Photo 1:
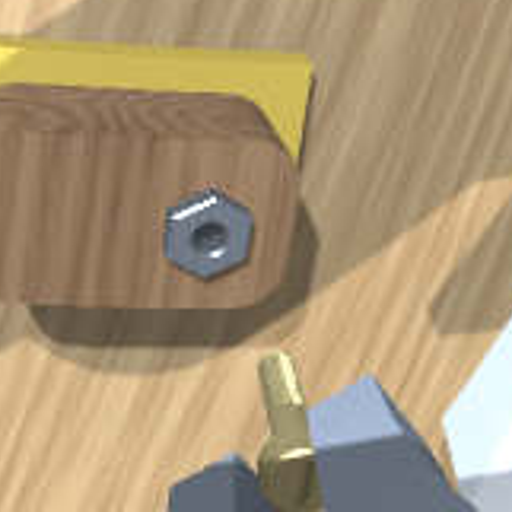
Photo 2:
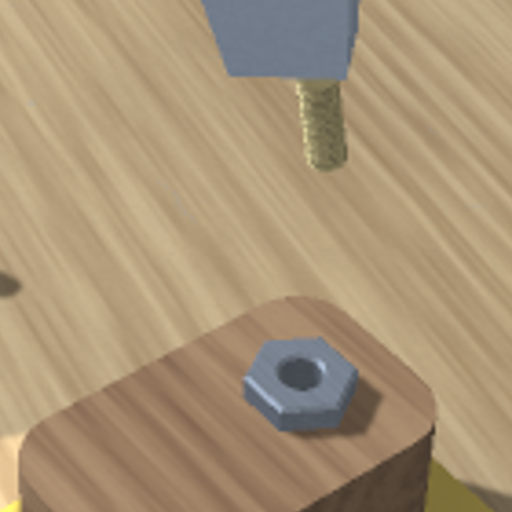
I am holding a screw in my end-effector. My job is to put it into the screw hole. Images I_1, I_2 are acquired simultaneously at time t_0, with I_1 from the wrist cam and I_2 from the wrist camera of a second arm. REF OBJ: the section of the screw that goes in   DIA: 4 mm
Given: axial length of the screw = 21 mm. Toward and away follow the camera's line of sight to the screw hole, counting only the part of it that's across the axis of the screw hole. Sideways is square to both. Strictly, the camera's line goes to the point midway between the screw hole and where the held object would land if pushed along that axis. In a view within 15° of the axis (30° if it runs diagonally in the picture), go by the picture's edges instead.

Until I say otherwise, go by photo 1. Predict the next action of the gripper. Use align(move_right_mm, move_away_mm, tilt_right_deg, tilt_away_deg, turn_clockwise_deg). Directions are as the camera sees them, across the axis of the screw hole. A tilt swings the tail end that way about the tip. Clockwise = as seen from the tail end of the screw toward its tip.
align(-1.1, -0.6, 5, 7, 0)
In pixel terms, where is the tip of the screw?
x=276, y=365
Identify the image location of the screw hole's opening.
x=210, y=239
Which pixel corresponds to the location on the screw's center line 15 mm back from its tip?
x=295, y=444
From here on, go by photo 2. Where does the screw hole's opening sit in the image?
x=301, y=372
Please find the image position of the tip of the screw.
x=327, y=158
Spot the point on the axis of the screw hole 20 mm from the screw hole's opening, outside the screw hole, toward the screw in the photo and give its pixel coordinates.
x=312, y=227
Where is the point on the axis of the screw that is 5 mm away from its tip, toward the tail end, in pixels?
x=322, y=119
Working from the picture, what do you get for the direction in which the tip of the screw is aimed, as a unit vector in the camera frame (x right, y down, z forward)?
[0.16, 0.76, 0.63]
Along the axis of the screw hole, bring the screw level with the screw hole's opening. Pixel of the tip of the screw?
x=311, y=366
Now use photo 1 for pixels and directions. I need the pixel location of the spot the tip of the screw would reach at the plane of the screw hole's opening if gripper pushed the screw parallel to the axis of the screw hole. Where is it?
x=220, y=240
